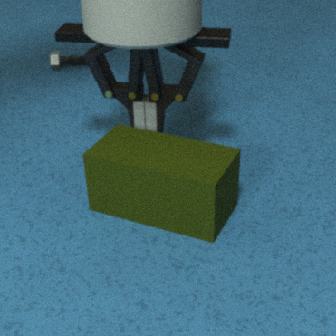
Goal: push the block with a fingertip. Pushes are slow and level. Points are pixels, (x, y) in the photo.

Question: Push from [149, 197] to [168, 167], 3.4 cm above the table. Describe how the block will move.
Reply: It slides, and turns counterclockwise by about 20° (seen from above).
